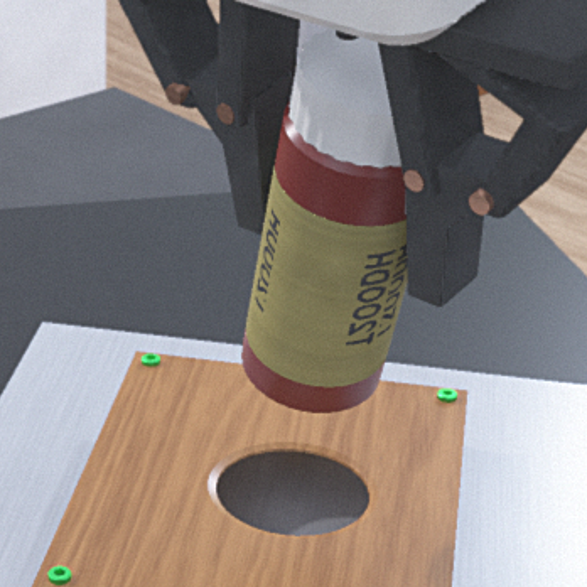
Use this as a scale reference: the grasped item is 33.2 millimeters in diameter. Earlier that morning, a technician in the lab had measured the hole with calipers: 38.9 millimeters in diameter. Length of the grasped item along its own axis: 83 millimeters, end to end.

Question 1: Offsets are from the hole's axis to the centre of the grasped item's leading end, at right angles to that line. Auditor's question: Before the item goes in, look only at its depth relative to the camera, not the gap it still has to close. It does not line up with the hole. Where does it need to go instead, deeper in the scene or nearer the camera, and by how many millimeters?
Deeper in the scene, 4.7 mm
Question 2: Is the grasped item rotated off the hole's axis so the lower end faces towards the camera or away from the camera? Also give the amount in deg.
Away, 14°
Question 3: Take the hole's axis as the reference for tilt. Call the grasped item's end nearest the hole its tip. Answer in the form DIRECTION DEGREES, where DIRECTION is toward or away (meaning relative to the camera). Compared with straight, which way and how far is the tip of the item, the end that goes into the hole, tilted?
away 14
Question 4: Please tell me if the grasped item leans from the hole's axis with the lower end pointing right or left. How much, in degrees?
Left, 6°
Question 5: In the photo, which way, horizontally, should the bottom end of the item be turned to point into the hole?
Right
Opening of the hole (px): (292, 487)
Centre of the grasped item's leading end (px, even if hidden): (309, 368)
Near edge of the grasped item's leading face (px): (304, 411)
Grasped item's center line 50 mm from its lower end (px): (347, 201)
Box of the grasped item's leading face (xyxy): [248, 325, 371, 412]
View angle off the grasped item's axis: 46°
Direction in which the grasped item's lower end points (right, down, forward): [-0.08, 0.67, 0.74]
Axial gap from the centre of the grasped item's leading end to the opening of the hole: 37.6 mm
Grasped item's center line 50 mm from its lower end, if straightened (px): (326, 170)
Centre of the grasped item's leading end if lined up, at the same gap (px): (303, 357)
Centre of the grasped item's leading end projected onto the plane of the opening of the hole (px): (298, 498)
